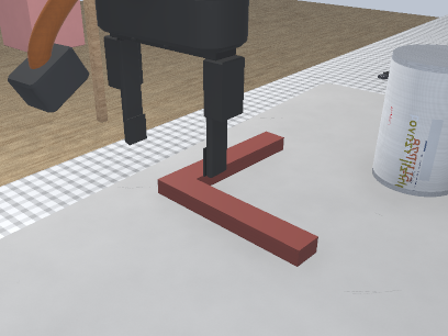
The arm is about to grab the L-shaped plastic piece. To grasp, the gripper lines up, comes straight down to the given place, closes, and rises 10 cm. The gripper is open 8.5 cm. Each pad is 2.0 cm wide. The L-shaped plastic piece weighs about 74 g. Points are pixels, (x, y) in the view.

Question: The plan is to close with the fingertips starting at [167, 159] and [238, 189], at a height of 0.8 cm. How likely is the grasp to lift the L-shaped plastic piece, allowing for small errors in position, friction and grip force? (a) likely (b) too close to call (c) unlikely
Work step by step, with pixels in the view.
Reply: Way in: clear.
The fingers overlap it by 0.6 cm from their tips.
Width at the pads: 2.3 cm
Once gripped, the pads press on it head-on.
Weight: about 74 g
Center of mass: [232, 185], 3.3 cm horizontally from the middle of where it's gripped
The pads can hold that.
Answer: a
